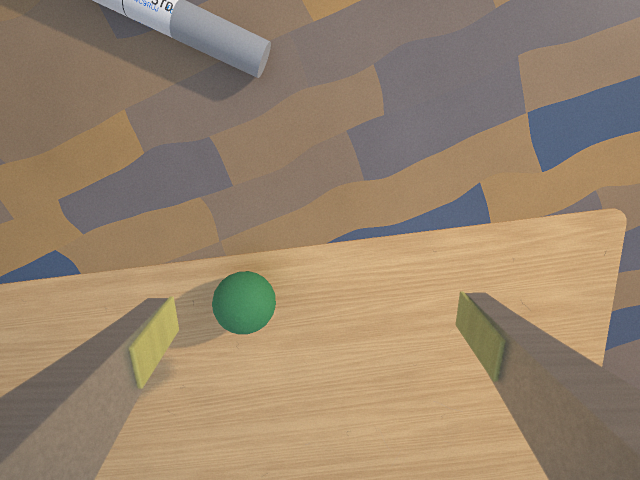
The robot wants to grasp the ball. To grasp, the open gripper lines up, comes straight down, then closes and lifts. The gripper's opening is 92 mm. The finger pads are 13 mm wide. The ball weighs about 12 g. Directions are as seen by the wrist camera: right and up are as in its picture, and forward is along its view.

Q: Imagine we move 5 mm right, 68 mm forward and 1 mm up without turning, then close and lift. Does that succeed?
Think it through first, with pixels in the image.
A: Open fingertips: (239, 284) and (416, 281)
Their height above the table: 21 mm
Way in: a finger hits the ball at (235, 305).
Answer: No.

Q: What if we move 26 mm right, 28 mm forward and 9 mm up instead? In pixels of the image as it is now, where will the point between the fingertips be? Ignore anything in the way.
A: (382, 275)

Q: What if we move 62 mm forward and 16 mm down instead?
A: (318, 318)

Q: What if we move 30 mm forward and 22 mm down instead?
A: (318, 350)

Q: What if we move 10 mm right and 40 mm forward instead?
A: (340, 292)
